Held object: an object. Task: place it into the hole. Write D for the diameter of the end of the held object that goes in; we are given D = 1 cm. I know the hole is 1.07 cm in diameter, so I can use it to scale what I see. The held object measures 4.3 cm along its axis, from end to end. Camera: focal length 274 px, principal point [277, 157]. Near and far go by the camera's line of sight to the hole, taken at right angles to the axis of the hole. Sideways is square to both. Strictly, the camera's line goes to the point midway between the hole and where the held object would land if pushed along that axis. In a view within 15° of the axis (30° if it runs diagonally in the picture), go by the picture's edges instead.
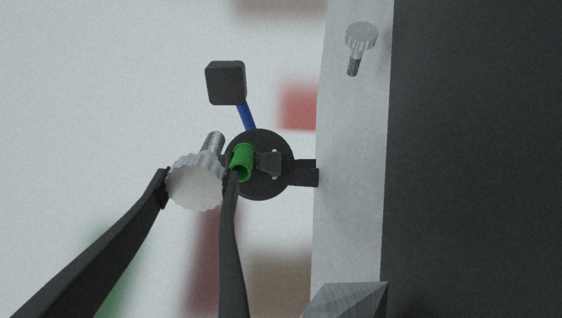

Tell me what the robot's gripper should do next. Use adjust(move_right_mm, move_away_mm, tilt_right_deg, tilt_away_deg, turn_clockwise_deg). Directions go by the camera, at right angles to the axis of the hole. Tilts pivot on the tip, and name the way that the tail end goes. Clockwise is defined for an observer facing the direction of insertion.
adjust(19.2, 21.0, -3, -5, 0)
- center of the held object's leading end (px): [216, 138]
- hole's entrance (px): [239, 172]
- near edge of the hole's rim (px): [242, 165]
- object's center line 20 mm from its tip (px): [207, 158]
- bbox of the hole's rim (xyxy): [230, 164, 248, 180]
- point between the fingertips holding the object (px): [200, 177]
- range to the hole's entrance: 16.9 cm
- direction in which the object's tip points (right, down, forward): [0.01, -0.53, 0.85]
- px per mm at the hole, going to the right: 1.6
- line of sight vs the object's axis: 31°
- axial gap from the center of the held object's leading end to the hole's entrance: 11.5 mm
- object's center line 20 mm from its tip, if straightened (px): [206, 155]
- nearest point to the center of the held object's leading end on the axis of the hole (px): [236, 182]
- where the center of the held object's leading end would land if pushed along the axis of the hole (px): [220, 131]
